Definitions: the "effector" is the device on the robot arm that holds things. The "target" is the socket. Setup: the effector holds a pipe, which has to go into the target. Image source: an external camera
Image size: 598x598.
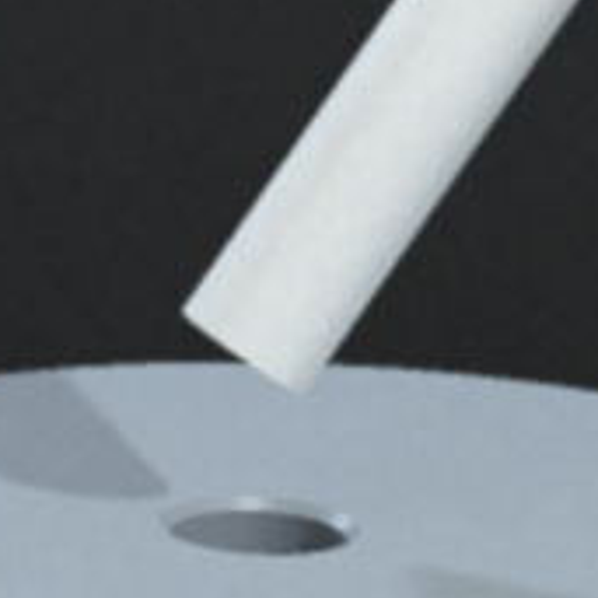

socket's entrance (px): (259, 525)
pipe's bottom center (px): (243, 353)
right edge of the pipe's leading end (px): (303, 394)
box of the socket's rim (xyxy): [171, 499, 348, 551]
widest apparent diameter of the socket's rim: 178 px
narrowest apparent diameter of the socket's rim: 51 px
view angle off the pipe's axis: 87°
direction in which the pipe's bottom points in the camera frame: [-0.57, 0.81, 0.14]
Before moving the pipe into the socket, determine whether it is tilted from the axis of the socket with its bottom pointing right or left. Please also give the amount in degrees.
left, 32°
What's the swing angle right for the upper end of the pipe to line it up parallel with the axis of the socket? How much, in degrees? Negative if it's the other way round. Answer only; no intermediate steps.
-32
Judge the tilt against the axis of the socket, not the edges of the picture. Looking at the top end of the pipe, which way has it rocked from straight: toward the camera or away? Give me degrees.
Away from the camera, 11°
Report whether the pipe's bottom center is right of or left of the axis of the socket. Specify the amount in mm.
left, 1.4 mm
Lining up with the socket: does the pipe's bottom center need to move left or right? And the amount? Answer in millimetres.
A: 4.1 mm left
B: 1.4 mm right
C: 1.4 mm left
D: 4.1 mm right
B
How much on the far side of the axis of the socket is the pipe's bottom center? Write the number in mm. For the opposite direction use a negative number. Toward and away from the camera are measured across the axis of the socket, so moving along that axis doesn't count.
-0.1
